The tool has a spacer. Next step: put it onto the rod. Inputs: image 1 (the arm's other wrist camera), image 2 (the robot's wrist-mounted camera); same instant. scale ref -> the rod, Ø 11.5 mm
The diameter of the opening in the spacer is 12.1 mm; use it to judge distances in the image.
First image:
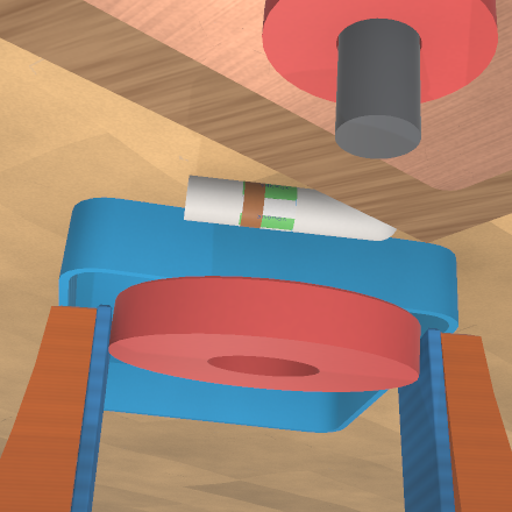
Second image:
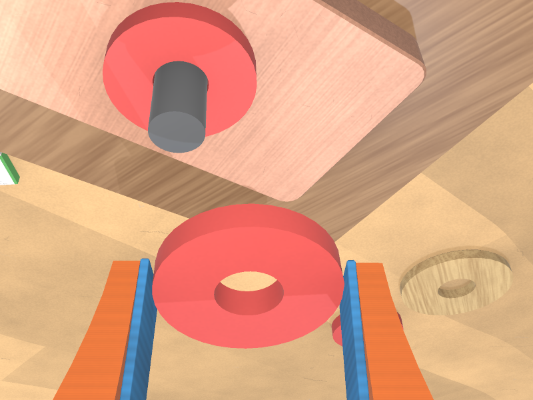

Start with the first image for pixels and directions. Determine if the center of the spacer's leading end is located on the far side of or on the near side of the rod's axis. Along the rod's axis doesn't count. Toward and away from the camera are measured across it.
Near side
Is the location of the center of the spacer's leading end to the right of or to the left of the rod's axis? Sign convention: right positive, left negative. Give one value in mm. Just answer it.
-12
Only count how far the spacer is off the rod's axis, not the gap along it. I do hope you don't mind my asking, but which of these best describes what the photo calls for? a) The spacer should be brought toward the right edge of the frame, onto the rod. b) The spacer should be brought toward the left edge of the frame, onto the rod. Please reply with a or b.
a
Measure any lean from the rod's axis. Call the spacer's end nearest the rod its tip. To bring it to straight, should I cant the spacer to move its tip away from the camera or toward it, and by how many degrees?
Tip away from the camera, 7.6°
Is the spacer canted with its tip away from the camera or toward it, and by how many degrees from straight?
Tip toward the camera, 7.6°
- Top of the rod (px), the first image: [377, 137]
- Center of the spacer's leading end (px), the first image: [268, 315]
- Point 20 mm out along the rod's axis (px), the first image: [376, 278]
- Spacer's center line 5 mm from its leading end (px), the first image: [263, 361]
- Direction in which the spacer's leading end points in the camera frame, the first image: [0.08, -0.92, 0.39]
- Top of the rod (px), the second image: [176, 132]
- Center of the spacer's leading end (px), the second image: [248, 270]
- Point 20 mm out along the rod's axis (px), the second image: [170, 210]
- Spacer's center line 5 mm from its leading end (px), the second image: [248, 291]
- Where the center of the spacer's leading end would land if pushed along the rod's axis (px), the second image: [245, 155]
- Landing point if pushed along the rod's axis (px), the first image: [284, 96]
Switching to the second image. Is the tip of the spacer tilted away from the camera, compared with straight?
Yes
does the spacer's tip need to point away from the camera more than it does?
no
